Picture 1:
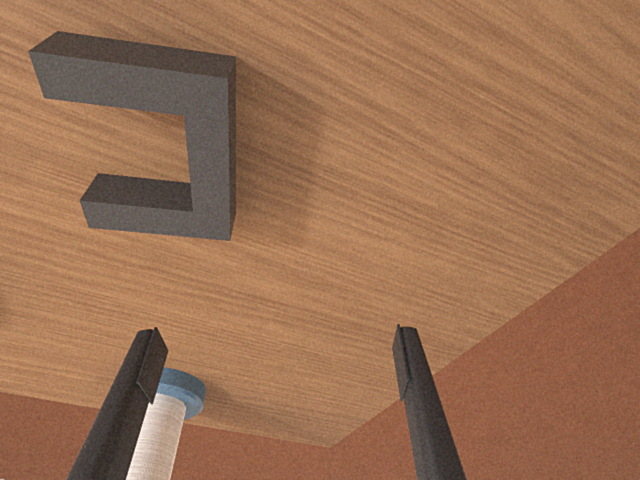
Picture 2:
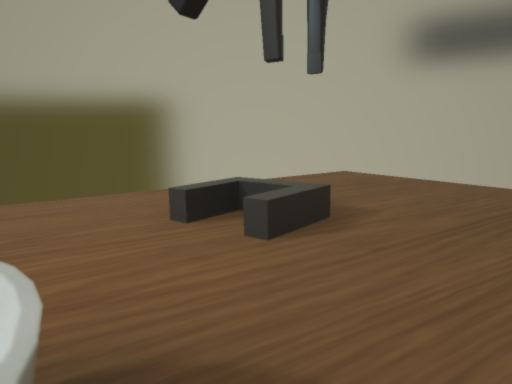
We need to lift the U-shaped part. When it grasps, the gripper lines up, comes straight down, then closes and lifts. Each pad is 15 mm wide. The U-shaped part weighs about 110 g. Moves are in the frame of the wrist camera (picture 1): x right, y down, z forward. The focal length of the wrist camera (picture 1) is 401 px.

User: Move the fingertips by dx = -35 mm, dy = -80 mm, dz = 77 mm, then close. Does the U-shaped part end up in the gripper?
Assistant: Yes

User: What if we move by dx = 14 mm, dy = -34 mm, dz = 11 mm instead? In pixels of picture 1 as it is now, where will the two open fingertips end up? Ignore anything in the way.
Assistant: (210, 243) and (424, 241)

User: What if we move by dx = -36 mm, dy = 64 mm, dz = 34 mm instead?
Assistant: (112, 465) and (299, 463)

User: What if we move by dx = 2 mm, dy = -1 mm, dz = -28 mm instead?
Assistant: (133, 360) and (420, 356)

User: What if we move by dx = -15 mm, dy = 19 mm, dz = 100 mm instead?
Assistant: (202, 328) and (338, 327)

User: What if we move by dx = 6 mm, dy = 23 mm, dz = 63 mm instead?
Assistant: (222, 354) and (383, 352)

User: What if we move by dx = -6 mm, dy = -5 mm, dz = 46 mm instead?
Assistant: (187, 304) and (362, 302)

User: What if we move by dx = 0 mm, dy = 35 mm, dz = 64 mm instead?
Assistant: (211, 377) and (371, 375)

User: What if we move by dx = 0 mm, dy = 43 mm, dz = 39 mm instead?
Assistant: (196, 412) and (378, 410)
